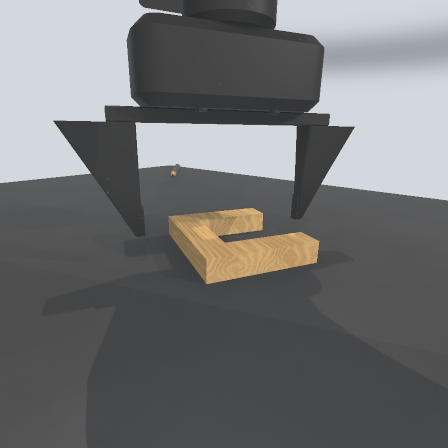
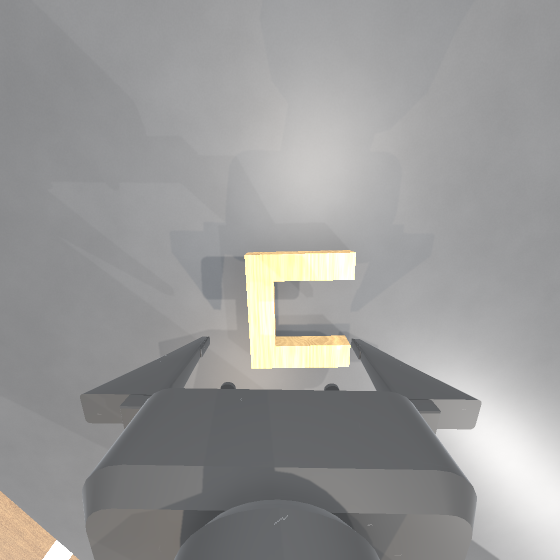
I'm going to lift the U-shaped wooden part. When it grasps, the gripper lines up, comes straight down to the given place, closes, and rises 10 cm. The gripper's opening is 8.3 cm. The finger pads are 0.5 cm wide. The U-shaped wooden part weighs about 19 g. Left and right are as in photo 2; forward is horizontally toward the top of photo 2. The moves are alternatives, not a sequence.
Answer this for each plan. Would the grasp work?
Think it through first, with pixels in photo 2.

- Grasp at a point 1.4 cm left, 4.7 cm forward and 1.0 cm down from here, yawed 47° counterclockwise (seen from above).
Open fingertips: [211, 307] and [308, 204]
Their height above the table: 0.9 cm
Way in: clear.
The fingers overlap it by 0.3 cm from their tips.
They meet a corner or a slope.
That's too steep for friction to hold.
Answer: No

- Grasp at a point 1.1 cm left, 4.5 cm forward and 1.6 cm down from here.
Open fingertips: [195, 259] and [331, 261]
Their height above the table: 0.2 cm
Way in: a finger hits the U-shaped wooden part at [335, 267].
Answer: No

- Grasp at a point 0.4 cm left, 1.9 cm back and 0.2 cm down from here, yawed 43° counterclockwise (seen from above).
Open fingertips: [226, 403] and [326, 325]
Their height above the table: 1.6 cm
Way in: clear.
Between the pads: nothing. They close 0.4 cm short of it.
Answer: No

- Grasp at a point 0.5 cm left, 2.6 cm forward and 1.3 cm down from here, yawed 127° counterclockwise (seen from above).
Open fingertips: [229, 236] and [310, 341]
Their height above the table: 0.6 cm
Way in: a finger hits the U-shaped wooden part at [308, 348].
Answer: No

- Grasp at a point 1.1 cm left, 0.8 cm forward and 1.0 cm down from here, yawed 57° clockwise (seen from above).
Open fingertips: [223, 265] and [296, 370]
Their height above the table: 0.9 cm
Way in: clear.
The fingers overlap it by 0.3 cm from their tips.
They meet a corner or a slope.
That's too steep for friction to hold.
Answer: No
